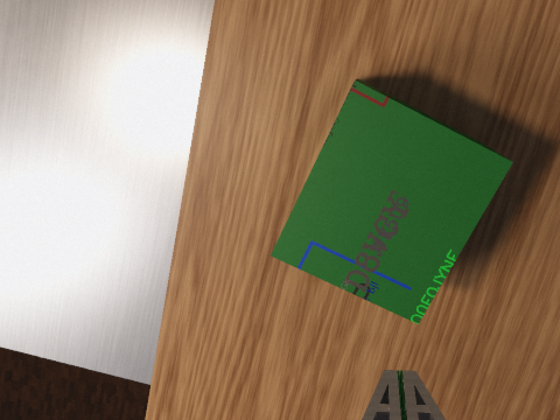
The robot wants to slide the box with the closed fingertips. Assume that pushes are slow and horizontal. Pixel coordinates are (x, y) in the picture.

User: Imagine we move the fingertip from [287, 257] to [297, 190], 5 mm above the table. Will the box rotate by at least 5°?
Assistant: Yes
